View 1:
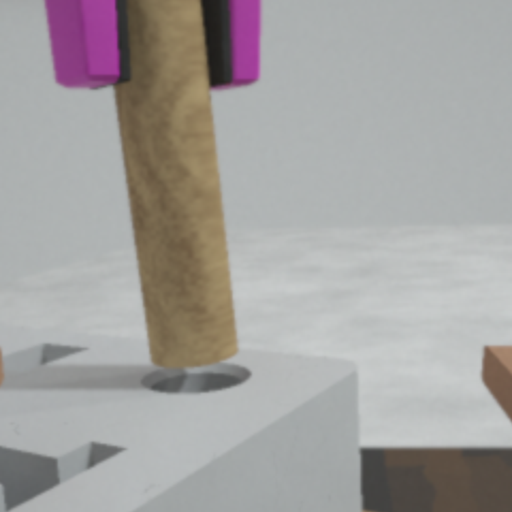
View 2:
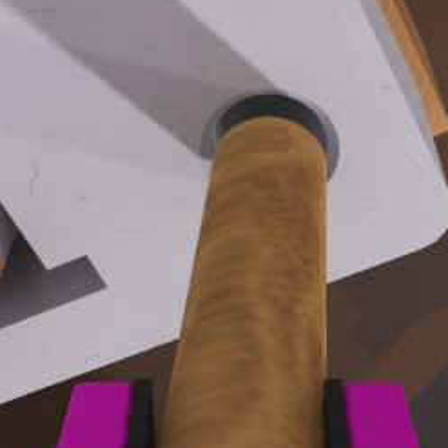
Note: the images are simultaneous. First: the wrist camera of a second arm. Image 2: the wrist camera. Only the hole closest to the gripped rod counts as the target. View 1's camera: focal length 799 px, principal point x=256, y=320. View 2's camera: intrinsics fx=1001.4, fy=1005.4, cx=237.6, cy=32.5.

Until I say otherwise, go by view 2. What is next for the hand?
Swing the gripped rod's back end 3° right, pivoting on its leading end. Then push it straight in.
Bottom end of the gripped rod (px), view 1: x=194, y=354
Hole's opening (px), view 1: x=196, y=377
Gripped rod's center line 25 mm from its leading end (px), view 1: x=181, y=243
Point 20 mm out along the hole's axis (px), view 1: x=190, y=288
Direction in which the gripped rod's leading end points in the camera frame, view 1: [0.10, 0.97, 0.24]
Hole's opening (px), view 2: x=269, y=151
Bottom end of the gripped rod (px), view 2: x=269, y=166
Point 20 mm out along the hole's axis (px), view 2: x=270, y=217
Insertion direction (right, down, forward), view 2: [0.02, -0.42, 0.91]
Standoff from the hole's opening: 5.2 mm
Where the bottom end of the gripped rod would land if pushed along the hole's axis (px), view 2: x=269, y=150
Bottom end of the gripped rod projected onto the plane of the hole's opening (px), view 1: x=196, y=376
